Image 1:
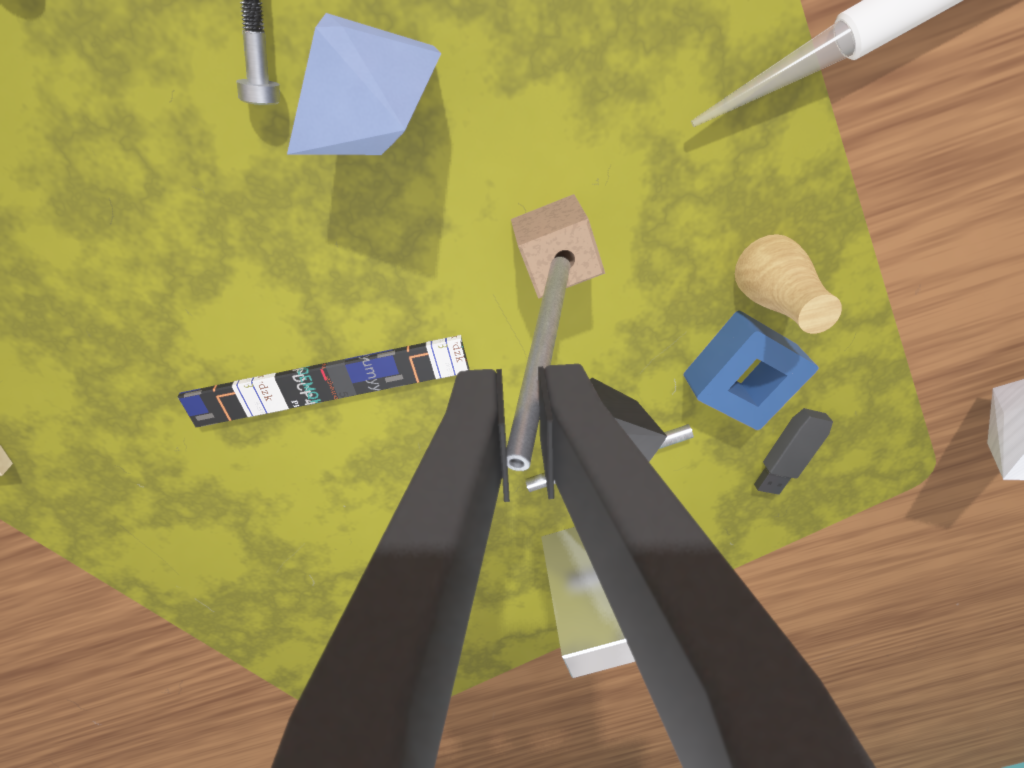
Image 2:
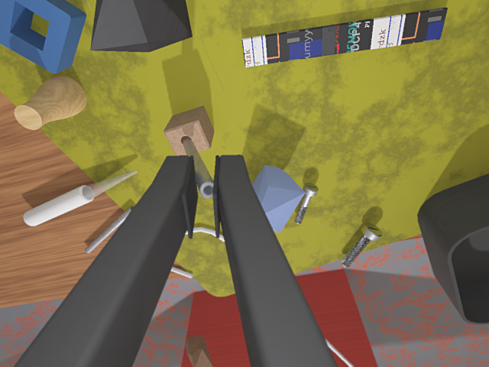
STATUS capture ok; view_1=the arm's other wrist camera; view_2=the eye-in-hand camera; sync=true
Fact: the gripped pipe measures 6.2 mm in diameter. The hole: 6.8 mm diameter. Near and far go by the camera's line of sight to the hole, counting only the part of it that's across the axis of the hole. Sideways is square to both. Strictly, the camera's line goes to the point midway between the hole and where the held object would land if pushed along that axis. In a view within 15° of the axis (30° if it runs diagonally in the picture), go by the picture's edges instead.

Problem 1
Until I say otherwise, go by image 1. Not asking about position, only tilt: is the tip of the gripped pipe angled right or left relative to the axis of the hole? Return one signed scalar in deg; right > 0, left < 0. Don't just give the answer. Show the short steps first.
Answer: Tip at (560, 265)
50 mm back along its center line: (534, 384)
If it were straight, that would be at (592, 346)
The difference has a component of 70.2 px left
At about 4.05 px/mm, that's 70.2 / 4.05 = 17.3 mm
Its back end leans asin(17.3 / 50) = 20° that way, so its tip points right
Final answer: +20
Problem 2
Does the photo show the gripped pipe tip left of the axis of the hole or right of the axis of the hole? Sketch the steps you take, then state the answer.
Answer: Tip at (560, 265), hole at (564, 260)
Gap along the axis ≈ 3.9 mm
Pushed straight in, it lands at (558, 260)
Its miss has a component of 5.5 px left
Scale that way ≈ 3.24 px/mm
Offset = 5.5 / 3.24 = 1.7 mm
Final answer: Left
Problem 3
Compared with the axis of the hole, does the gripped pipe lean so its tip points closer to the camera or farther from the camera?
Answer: Closer
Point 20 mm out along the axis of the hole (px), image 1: (575, 287)
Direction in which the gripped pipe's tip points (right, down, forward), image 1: [0.19, -0.73, 0.66]
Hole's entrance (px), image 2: (186, 141)
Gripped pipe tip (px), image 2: (188, 144)
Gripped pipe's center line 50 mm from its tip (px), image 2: (199, 169)
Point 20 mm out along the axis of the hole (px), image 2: (179, 157)
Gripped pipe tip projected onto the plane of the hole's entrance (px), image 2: (189, 141)
